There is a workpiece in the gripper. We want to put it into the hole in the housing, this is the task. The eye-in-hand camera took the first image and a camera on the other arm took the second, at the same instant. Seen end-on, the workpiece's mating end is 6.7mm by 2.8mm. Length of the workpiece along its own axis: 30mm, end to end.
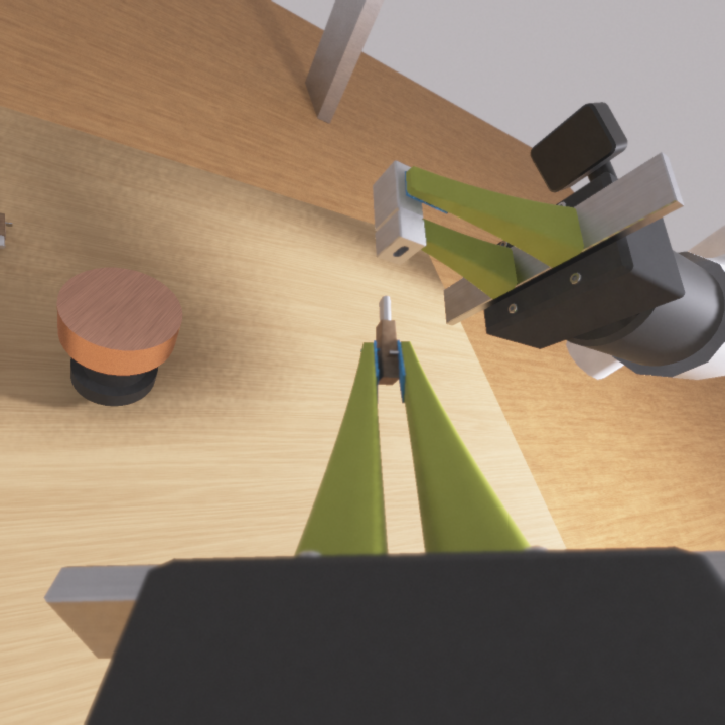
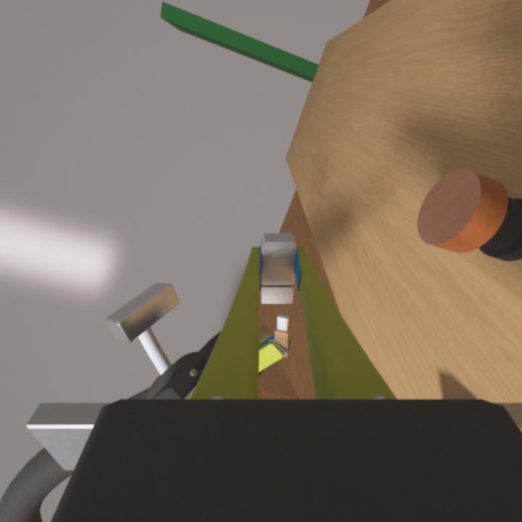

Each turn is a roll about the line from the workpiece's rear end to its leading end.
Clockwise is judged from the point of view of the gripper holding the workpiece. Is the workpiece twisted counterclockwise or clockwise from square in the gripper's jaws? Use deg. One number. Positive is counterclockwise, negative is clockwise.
-14

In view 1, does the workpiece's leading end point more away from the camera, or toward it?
away

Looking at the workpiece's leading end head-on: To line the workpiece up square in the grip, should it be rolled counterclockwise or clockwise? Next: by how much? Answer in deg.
clockwise, 14°
